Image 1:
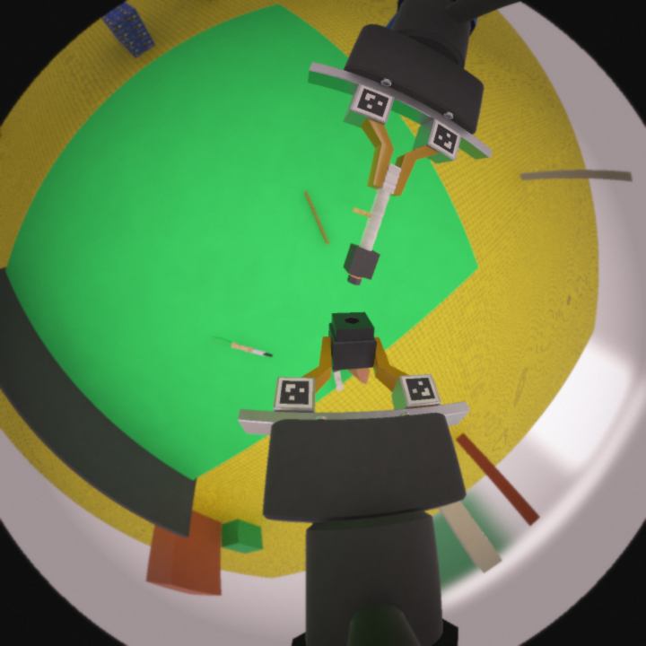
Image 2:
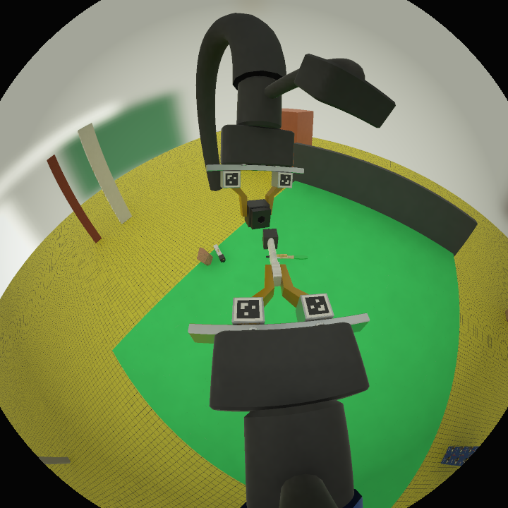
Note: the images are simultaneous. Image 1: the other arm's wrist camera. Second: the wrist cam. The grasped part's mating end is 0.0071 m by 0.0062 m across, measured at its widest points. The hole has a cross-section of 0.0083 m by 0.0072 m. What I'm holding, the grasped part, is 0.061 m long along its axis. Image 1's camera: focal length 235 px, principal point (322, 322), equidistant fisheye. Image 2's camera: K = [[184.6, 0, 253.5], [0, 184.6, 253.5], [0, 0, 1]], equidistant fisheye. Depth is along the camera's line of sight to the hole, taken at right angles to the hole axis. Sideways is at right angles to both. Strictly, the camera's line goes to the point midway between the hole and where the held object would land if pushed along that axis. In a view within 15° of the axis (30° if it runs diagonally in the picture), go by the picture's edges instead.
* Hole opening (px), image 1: (352, 320)
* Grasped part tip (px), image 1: (353, 283)
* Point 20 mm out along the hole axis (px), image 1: (353, 283)
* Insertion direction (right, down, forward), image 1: [0.00, 0.90, 0.44]
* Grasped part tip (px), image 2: (268, 231)
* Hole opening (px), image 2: (261, 219)
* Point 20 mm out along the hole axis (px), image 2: (269, 230)
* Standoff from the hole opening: 19.9 mm
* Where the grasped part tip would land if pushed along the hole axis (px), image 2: (261, 220)
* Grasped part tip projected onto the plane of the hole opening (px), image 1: (351, 319)
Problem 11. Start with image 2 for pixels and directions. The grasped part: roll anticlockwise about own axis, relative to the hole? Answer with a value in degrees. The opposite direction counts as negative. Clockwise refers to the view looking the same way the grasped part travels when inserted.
1.9
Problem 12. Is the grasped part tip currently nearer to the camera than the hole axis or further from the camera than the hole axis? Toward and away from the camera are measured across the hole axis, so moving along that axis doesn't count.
Further
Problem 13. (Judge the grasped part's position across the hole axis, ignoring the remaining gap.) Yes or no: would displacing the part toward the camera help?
Yes
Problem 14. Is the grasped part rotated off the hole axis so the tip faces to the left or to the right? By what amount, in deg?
Right, 13.2 degrees
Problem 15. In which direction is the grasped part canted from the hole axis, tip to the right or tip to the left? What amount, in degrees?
Right, 13.2 degrees
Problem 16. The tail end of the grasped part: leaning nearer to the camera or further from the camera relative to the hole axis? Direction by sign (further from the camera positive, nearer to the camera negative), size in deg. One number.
-10.0
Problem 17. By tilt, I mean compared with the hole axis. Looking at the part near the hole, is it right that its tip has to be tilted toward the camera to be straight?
Yes
